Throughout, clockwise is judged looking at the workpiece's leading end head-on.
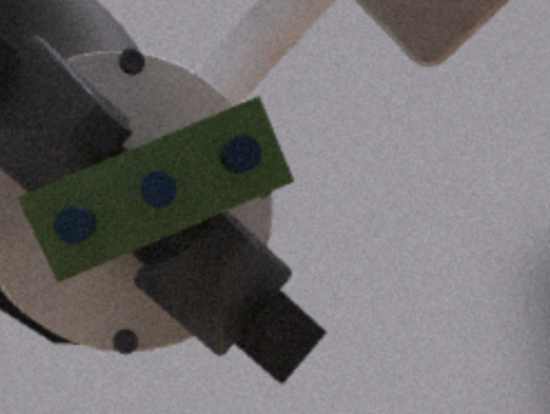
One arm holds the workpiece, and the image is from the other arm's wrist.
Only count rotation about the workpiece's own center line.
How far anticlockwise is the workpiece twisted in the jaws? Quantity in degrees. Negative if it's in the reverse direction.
-24.5
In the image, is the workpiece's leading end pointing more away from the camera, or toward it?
Toward
